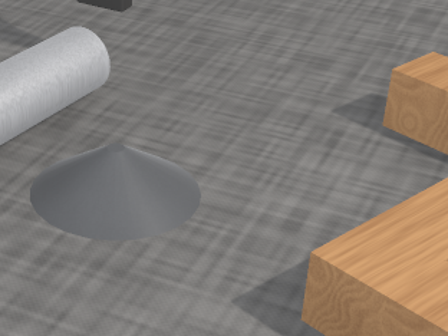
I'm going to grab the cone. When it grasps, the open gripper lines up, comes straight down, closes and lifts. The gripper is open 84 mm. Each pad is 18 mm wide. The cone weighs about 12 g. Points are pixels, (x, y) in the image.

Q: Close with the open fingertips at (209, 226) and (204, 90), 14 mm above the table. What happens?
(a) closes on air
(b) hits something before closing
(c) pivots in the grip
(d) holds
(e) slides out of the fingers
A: a
